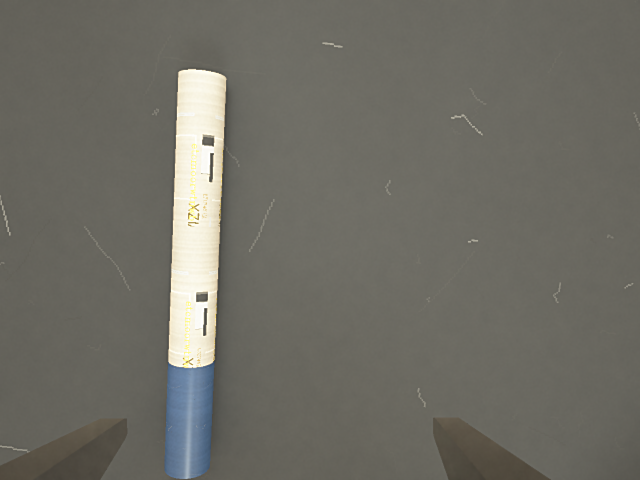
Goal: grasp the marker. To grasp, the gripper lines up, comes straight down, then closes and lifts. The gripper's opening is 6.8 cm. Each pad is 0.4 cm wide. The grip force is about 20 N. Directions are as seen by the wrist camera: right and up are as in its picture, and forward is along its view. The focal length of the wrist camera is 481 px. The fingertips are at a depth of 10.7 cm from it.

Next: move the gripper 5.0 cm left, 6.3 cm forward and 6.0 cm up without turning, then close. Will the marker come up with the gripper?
Yes
